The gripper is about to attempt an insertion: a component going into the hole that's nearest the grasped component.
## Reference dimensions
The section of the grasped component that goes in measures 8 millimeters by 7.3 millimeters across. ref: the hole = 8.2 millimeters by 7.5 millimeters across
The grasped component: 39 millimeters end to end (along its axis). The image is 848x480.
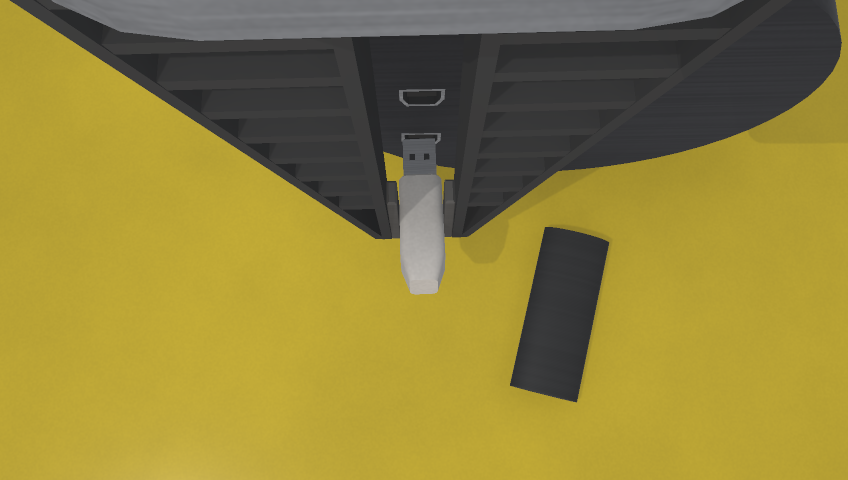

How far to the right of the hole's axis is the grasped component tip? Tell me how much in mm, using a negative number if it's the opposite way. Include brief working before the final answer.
Tip at (419, 147), hole at (421, 139)
Gap along the axis ≈ 2.3 mm
Pushed straight in, it lands at (418, 138)
Its miss has a component of 2.2 px left
Scale that way ≈ 3.96 px/mm
Offset = 2.2 / 3.96 = 0.6 mm
=> -0.6

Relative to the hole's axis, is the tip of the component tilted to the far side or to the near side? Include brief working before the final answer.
If it were straight, the component would be seen about 71° from end-on
It's seen about 53° from end-on
Its tail end leans 71 - 53 = 18° to the near side, so its tip points to the far side
=> far side

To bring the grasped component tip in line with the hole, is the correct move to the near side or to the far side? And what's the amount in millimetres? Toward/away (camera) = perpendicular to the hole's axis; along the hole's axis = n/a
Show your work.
Tip at (419, 147), hole at (421, 139)
Gap along the axis ≈ 2.3 mm
Pushed straight in, it lands at (418, 138)
Its miss has a component of 1.1 px to the near side
Scale that way ≈ 1.33 px/mm
Offset = 1.1 / 1.33 = 0.8 mm
=> 0.8 mm to the far side

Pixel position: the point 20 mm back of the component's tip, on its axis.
(421, 214)

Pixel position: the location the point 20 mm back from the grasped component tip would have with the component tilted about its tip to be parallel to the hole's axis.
(420, 224)
